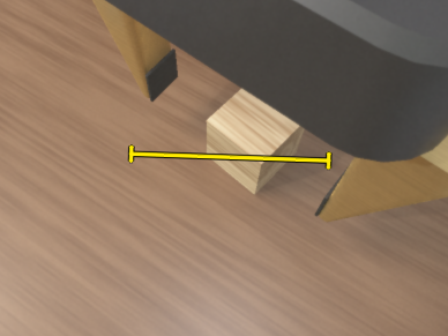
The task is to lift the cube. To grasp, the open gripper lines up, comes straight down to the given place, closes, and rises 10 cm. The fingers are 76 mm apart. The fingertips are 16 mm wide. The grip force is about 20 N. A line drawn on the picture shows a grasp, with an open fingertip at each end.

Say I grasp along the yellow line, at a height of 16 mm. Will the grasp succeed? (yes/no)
no
